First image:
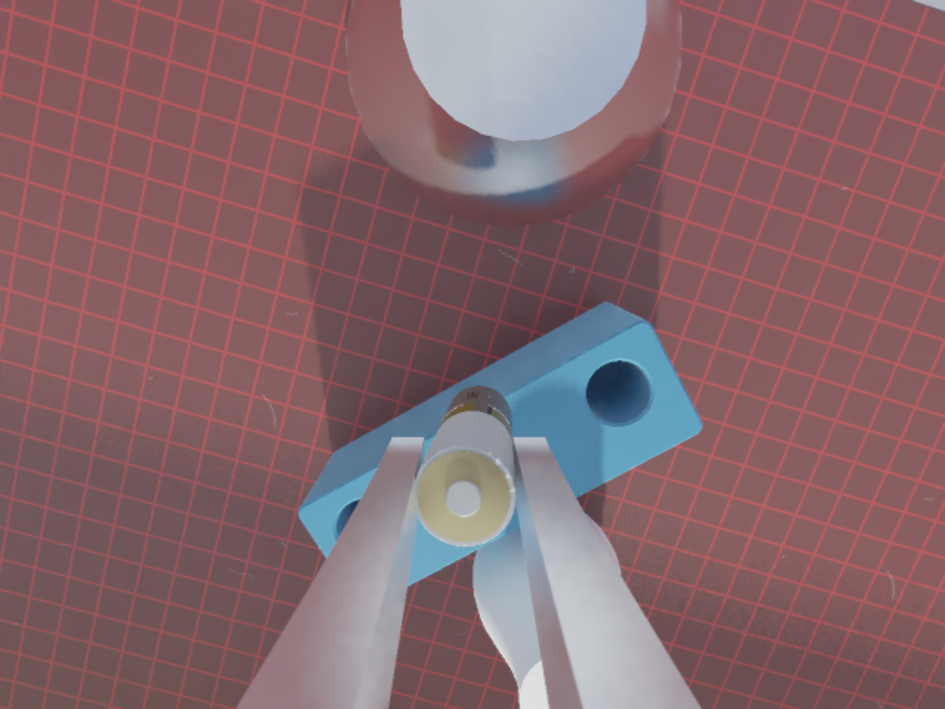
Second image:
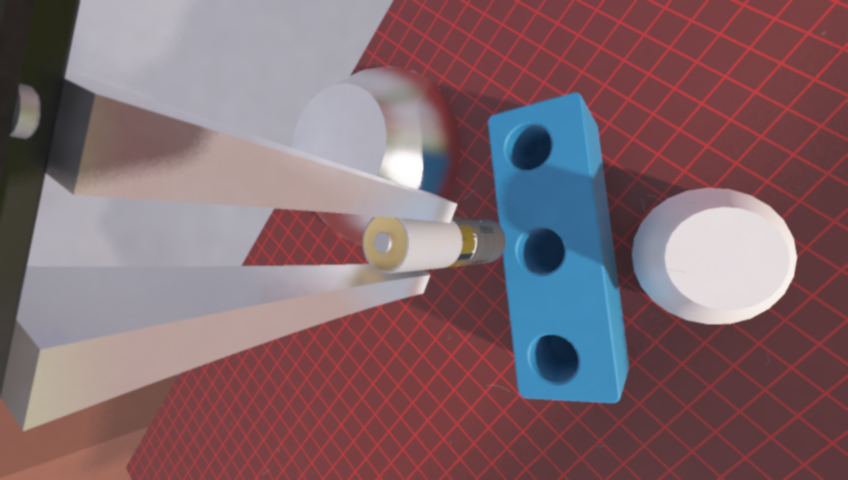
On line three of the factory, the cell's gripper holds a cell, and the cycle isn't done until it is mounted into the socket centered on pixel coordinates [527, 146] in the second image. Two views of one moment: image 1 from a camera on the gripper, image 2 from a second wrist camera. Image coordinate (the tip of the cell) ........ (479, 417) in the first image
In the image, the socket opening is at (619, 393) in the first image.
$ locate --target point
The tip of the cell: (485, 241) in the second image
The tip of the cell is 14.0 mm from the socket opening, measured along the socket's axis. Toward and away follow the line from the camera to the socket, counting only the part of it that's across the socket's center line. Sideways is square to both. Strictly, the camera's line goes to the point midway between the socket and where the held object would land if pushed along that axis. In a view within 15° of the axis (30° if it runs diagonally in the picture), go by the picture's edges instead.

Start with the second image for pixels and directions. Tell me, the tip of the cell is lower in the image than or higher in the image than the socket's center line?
lower
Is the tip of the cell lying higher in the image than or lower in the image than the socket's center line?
lower
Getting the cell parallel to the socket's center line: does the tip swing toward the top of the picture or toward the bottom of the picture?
down
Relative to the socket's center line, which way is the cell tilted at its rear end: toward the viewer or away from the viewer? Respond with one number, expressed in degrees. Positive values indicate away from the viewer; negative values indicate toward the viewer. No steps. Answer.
5
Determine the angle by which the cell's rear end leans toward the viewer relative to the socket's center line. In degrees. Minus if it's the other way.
-5
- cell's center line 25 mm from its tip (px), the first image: (475, 439)
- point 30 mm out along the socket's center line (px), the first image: (648, 423)
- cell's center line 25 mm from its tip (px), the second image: (454, 241)
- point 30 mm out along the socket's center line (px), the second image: (505, 130)
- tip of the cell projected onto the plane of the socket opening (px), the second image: (497, 241)
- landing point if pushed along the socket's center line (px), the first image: (478, 403)
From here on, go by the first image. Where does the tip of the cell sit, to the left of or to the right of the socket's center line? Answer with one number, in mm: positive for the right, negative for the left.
-40.0
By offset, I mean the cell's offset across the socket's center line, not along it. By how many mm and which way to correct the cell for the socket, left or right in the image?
40.0 mm right
